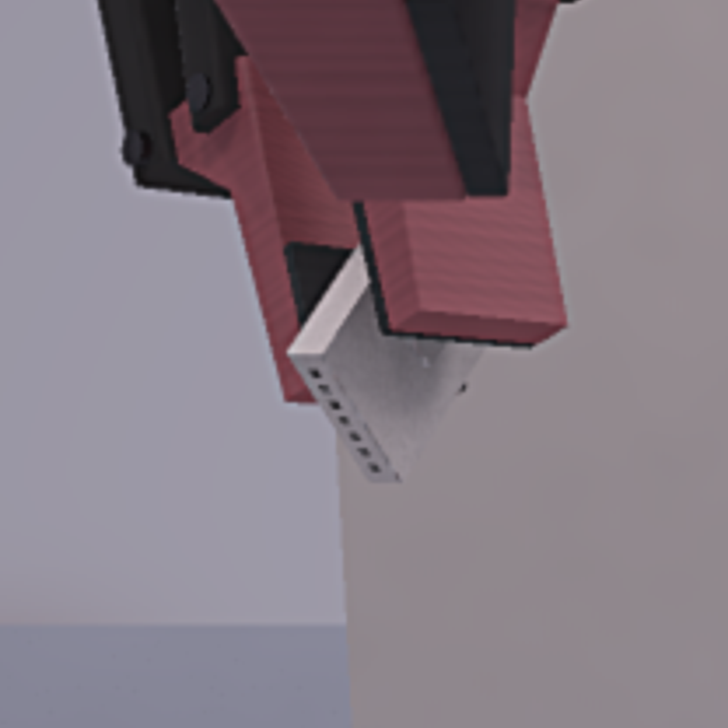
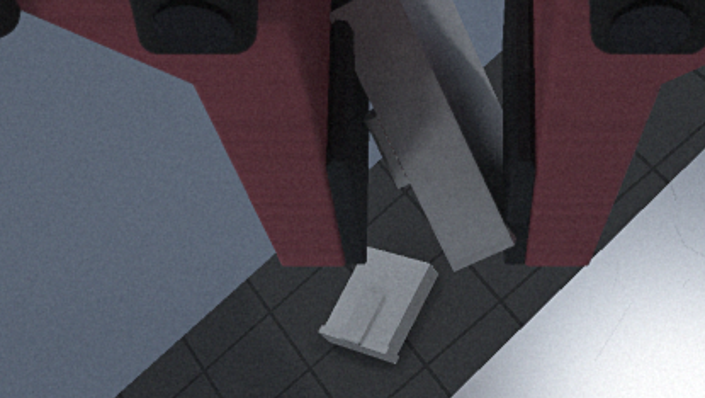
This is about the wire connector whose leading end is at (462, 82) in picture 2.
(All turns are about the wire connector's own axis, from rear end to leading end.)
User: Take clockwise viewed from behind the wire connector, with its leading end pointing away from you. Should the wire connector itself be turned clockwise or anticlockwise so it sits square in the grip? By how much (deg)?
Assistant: 26° clockwise
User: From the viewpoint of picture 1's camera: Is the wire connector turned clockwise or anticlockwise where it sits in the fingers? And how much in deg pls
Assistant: 26° clockwise
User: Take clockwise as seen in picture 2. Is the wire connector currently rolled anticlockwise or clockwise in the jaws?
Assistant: Anticlockwise
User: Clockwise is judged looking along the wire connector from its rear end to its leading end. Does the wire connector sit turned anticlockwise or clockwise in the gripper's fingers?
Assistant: Anticlockwise
